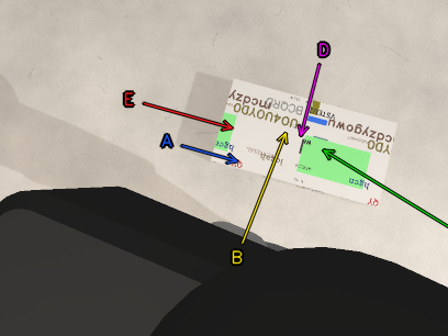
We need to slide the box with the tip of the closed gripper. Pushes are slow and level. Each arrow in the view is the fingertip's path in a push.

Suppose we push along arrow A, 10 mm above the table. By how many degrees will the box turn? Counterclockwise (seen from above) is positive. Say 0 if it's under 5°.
9
